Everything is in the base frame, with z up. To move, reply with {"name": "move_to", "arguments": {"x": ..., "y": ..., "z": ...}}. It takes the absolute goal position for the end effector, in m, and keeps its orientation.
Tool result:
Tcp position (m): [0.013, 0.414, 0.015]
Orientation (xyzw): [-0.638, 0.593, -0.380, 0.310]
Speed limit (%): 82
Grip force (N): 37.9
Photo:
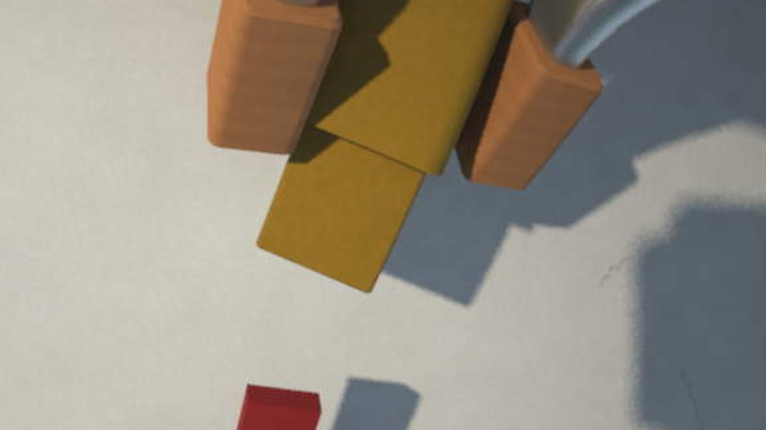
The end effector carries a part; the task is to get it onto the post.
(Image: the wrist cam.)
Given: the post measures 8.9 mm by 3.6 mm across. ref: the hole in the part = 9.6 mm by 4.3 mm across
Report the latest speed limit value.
82%
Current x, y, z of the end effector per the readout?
[0.013, 0.414, 0.015]
